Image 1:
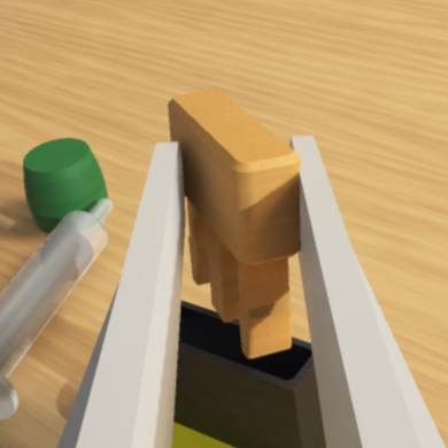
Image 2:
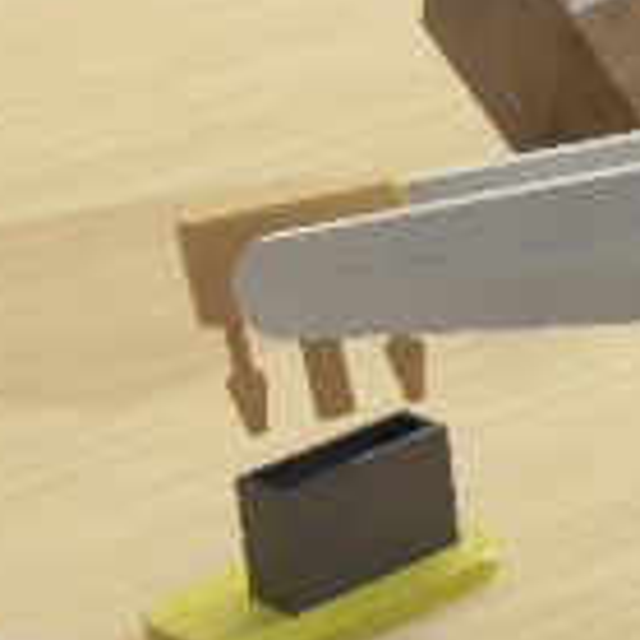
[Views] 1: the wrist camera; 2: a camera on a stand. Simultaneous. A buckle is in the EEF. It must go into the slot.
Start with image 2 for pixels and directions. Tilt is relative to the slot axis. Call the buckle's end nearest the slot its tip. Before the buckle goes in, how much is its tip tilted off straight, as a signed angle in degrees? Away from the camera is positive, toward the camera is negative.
-7°
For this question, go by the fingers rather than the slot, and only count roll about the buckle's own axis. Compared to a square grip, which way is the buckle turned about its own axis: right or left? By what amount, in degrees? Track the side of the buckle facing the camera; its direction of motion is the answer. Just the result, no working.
20° right
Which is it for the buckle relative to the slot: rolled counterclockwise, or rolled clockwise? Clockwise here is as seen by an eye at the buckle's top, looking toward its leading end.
Clockwise
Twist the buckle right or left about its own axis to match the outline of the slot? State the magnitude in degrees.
34° right
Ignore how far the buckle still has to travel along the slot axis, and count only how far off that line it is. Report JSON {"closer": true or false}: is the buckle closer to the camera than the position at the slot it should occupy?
{"closer": false}
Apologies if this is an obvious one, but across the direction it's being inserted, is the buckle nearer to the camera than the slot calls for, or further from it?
further
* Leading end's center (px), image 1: (238, 310)
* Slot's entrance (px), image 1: (224, 338)
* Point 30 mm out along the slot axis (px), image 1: (196, 190)
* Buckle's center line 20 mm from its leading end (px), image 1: (232, 202)
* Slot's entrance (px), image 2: (342, 450)
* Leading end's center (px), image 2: (336, 412)
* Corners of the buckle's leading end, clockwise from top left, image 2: (245, 425), (422, 387), (426, 399), (248, 437)
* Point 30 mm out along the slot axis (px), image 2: (319, 262)
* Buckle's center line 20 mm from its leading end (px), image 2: (307, 284)
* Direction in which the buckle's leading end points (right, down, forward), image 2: [0.15, 0.90, 0.41]
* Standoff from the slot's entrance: 4.8 mm
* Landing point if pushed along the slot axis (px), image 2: (339, 441)
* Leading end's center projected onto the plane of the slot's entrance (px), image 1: (242, 331)
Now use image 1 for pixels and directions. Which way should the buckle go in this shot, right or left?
It should go left.
